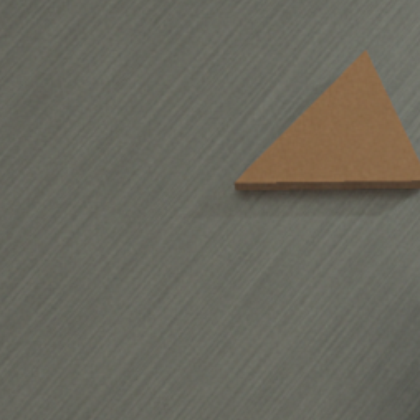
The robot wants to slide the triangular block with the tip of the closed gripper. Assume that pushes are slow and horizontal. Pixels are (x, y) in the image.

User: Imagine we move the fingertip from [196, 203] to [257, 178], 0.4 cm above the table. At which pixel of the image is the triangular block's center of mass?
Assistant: [342, 141]

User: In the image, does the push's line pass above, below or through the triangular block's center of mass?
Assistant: Through it

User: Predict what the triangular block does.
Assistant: It slides along with almost no turn.
